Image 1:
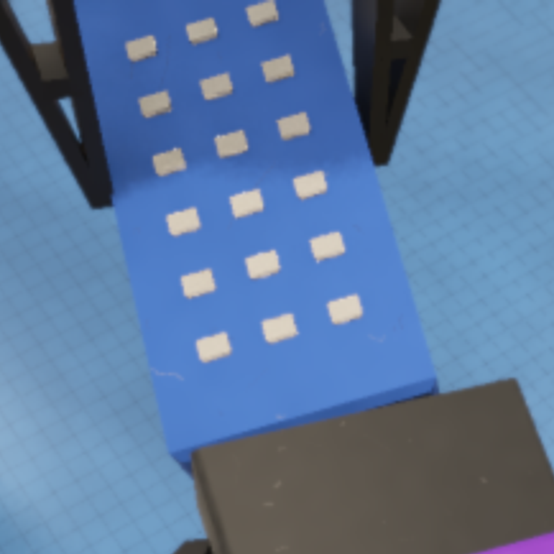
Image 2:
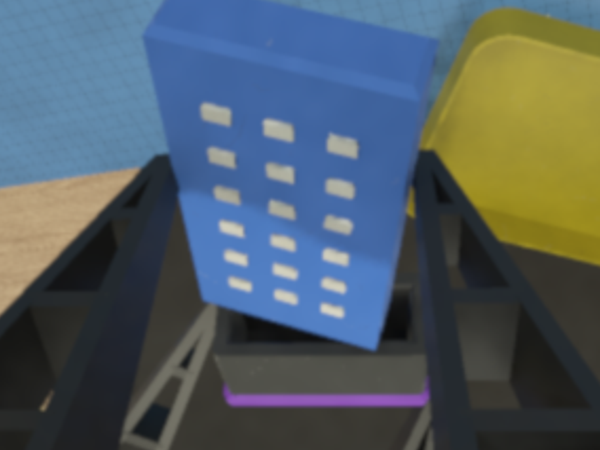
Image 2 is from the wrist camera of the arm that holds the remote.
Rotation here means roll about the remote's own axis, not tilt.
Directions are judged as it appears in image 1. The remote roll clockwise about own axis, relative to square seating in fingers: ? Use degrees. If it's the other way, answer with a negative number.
-16
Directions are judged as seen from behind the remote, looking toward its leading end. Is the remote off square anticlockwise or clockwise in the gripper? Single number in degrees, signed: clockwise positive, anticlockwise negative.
16
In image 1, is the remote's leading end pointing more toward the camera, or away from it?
Toward
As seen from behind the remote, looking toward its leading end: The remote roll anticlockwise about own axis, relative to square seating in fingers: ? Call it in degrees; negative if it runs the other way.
-16
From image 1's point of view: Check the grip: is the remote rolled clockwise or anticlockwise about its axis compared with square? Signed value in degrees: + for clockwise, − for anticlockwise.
-16
